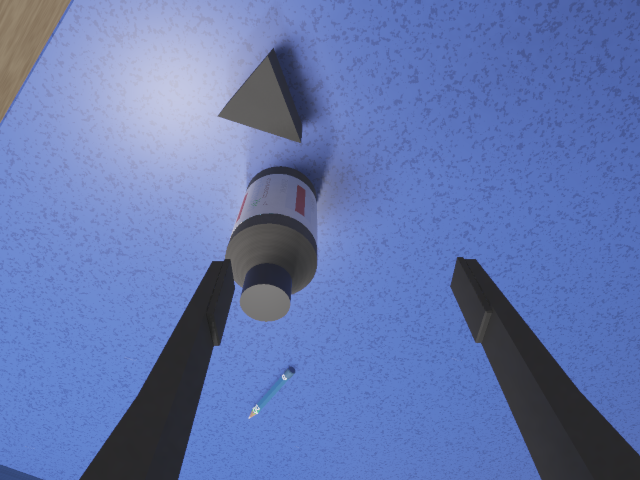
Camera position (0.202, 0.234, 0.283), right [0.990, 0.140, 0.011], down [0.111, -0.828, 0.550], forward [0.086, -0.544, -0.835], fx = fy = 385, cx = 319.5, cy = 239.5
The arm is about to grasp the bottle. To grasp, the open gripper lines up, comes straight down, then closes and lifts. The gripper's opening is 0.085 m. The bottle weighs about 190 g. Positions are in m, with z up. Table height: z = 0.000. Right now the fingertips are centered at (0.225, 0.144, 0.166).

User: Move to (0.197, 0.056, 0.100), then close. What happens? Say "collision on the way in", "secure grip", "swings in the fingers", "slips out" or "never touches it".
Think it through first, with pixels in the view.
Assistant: Open fingertips: (205, 311) and (336, 309)
Their height above the table: 0.100 m
Way in: clear.
Between the pads: nothing. They close 0.004 m to the side of it.
Answer: never touches it

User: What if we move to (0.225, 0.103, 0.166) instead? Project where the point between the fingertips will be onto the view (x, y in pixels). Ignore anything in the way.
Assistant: (327, 345)

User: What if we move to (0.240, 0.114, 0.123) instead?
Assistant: (355, 269)
